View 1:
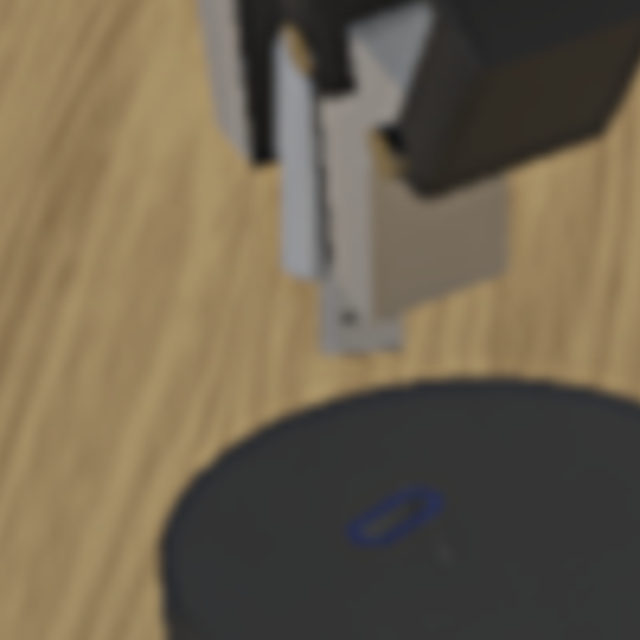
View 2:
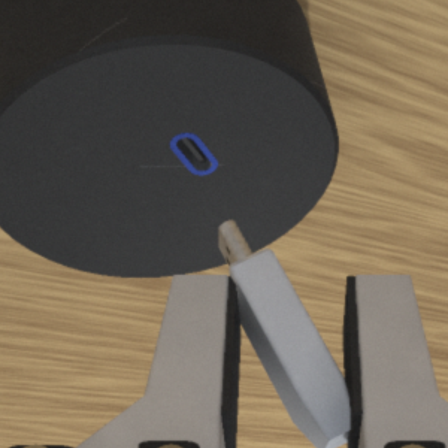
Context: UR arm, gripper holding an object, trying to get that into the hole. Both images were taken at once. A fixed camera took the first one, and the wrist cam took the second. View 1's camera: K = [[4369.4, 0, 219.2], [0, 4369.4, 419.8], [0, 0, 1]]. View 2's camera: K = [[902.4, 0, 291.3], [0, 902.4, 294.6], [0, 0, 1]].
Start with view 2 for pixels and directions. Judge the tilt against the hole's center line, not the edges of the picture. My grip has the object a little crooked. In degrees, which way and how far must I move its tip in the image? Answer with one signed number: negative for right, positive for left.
-17°

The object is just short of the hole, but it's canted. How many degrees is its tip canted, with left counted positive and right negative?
+17°
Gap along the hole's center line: 16.3 mm

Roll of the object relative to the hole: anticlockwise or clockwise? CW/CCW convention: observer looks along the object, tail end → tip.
Clockwise

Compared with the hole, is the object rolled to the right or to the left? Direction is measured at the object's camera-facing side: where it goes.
Right
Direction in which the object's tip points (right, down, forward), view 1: [0.01, 0.98, 0.19]
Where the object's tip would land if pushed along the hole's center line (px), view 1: (369, 508)

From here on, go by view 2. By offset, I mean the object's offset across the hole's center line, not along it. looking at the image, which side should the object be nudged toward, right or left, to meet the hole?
left

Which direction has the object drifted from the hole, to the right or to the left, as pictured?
It has drifted to the right.

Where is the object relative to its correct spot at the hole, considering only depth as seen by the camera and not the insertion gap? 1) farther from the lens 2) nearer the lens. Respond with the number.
2

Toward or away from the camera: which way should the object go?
Away from the camera
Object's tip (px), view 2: (225, 233)
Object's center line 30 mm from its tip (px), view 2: (327, 419)

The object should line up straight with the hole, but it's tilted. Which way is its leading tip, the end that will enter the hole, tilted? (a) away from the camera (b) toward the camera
b

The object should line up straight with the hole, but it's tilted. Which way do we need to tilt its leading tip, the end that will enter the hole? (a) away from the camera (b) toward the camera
a
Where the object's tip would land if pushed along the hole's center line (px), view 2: (210, 146)
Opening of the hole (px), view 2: (194, 154)
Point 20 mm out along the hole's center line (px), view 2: (212, 262)
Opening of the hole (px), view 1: (395, 517)
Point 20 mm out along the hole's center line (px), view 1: (387, 323)
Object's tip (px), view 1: (362, 352)
